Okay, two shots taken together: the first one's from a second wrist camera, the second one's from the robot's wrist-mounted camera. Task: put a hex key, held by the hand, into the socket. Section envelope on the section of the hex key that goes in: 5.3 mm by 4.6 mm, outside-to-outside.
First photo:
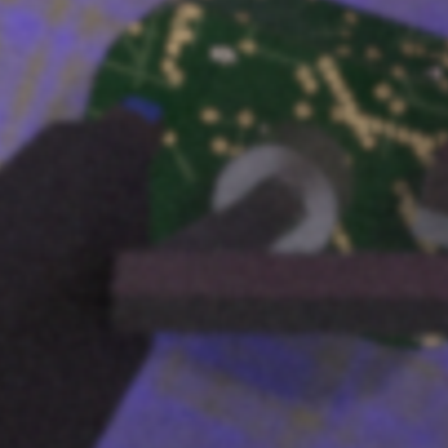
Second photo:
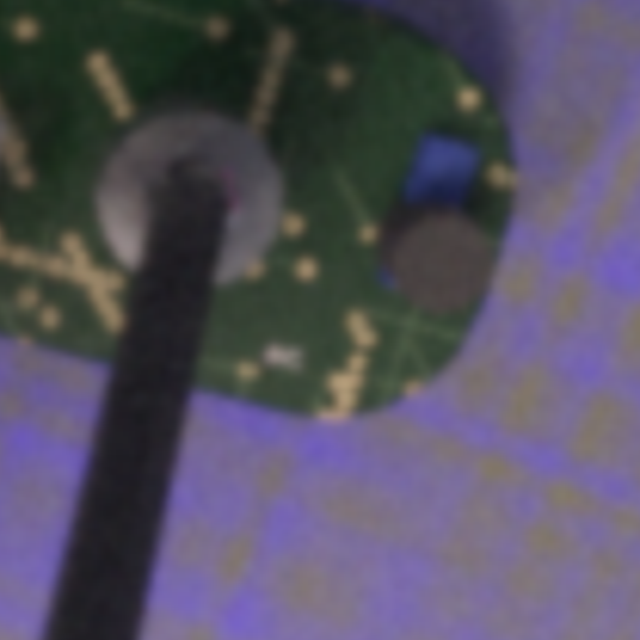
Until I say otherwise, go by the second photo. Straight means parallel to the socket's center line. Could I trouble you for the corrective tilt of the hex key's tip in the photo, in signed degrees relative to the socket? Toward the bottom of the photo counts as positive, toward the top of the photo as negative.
+18°

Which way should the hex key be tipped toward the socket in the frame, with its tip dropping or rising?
dropping

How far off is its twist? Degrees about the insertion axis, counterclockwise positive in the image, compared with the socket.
+16

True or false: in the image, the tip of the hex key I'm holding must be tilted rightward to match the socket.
False

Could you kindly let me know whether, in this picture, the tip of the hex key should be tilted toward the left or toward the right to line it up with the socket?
The tip should be tilted toward the left.
